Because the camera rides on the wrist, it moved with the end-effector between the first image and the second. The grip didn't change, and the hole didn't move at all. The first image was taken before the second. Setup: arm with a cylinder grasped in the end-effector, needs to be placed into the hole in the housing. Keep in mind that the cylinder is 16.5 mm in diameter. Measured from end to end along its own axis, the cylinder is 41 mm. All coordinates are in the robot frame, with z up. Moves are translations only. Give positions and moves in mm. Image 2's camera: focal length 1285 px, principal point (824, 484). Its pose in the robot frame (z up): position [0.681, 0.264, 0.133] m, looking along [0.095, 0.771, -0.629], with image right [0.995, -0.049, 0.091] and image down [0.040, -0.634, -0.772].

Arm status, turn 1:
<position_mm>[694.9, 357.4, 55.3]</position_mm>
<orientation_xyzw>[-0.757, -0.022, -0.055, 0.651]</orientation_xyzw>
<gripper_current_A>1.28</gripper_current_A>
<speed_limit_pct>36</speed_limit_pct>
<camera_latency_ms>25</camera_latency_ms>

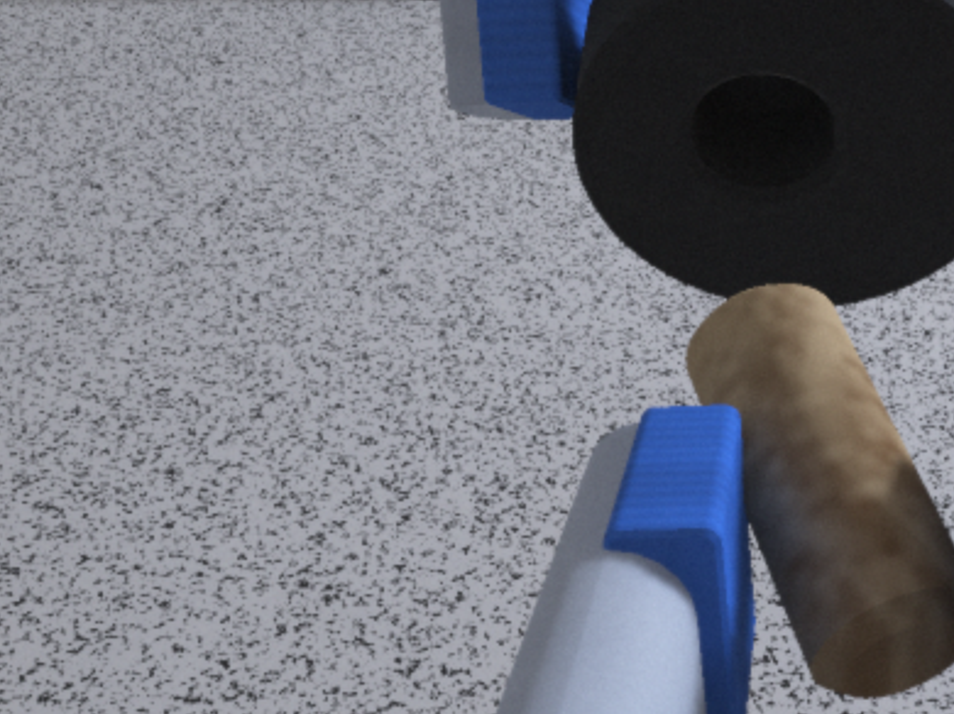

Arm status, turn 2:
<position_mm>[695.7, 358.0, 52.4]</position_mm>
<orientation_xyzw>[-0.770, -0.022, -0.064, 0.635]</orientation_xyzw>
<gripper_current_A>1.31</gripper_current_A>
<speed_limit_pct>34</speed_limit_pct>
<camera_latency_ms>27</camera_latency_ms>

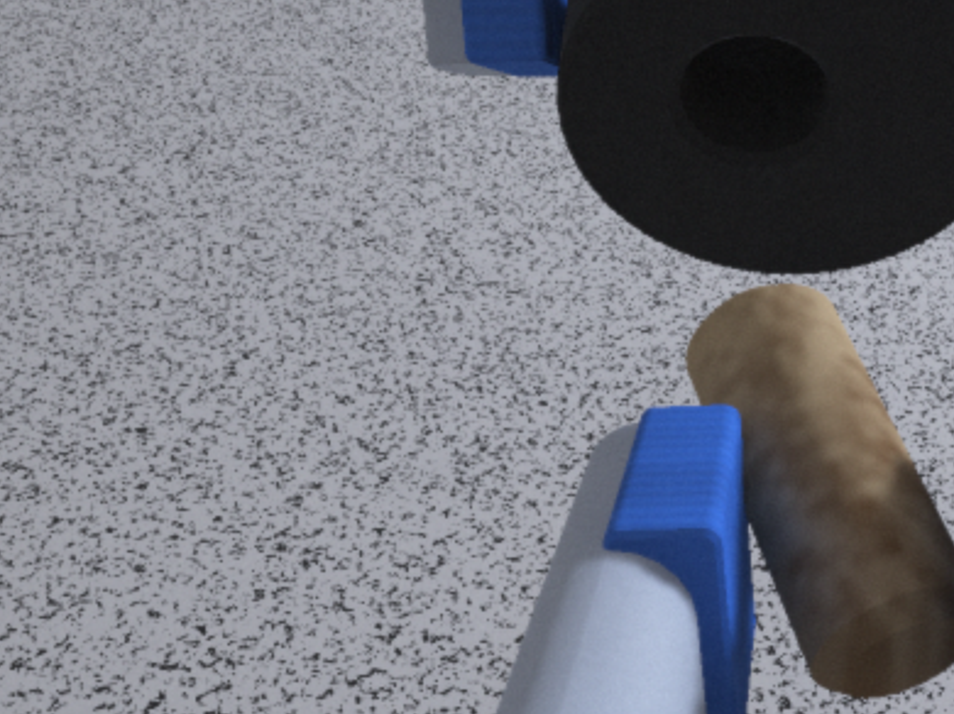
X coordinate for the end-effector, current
695.7 mm
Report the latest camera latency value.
27 ms
